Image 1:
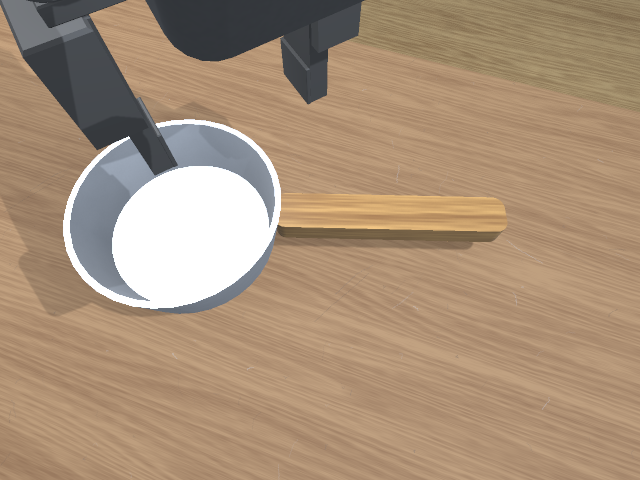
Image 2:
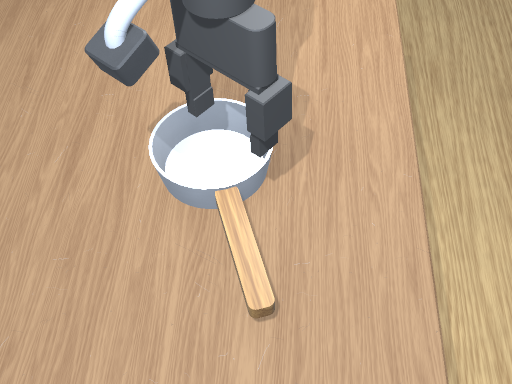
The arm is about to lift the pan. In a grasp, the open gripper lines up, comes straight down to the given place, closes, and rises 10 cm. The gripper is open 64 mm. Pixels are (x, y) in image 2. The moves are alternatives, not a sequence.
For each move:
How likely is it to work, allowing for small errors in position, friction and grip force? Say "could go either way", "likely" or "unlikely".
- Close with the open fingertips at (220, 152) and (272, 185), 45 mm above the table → unlikely
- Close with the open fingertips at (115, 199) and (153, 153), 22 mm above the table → unlikely
